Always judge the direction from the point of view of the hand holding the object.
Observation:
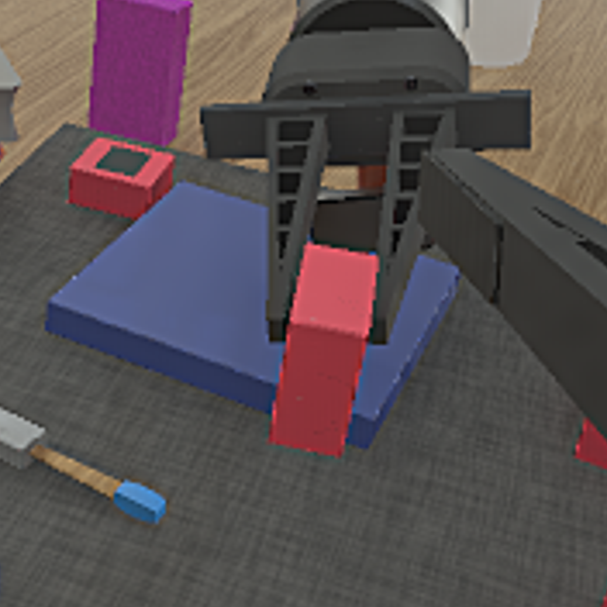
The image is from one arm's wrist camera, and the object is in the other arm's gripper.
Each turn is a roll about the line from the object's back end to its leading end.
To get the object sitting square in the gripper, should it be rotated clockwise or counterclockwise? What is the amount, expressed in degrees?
14° clockwise
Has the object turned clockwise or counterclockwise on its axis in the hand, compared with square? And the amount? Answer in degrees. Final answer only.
14° counterclockwise
